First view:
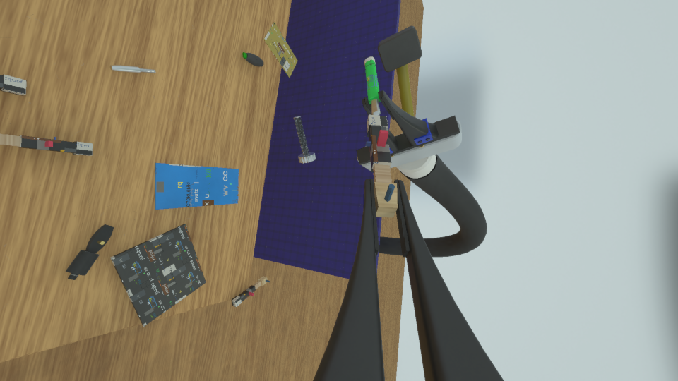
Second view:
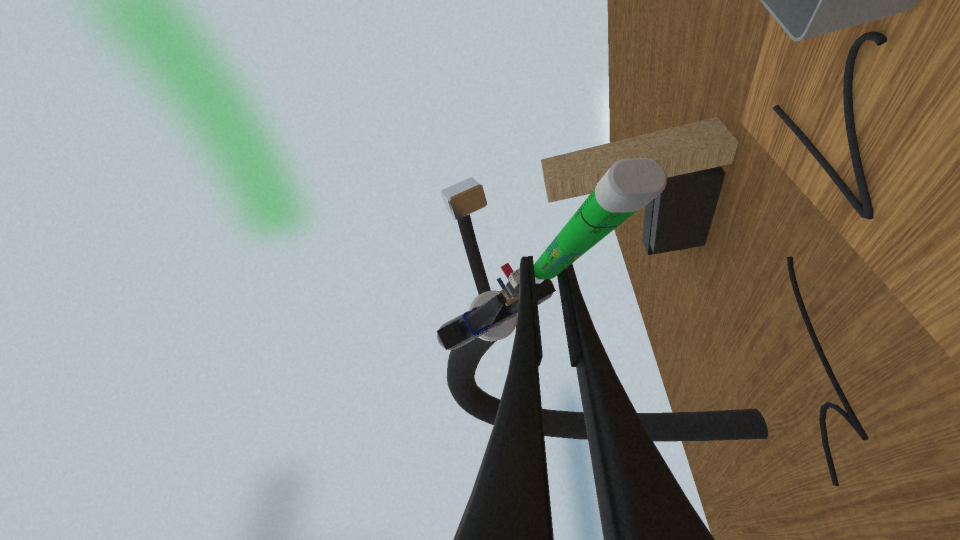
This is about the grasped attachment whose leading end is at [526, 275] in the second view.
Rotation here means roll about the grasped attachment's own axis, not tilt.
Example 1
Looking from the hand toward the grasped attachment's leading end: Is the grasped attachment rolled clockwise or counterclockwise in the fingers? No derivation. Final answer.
Clockwise
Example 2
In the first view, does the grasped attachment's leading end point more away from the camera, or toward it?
Away
